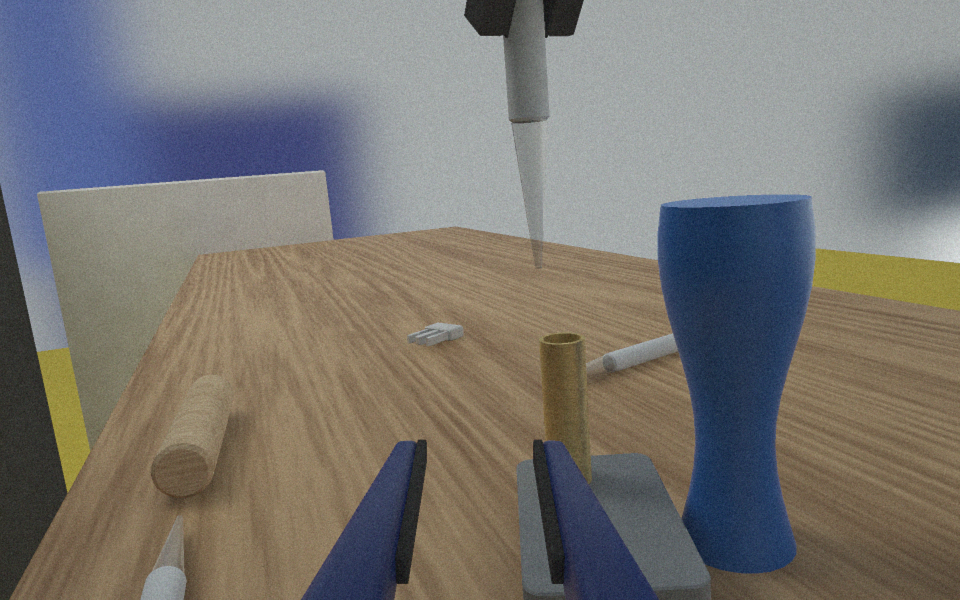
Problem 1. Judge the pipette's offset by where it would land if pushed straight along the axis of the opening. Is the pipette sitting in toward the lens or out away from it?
in

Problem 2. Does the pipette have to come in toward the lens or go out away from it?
out

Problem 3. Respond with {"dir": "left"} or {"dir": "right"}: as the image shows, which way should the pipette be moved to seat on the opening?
{"dir": "right"}

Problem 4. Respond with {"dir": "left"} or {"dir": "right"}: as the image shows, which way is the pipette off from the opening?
{"dir": "left"}

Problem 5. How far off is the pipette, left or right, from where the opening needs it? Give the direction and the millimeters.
6.0 mm left
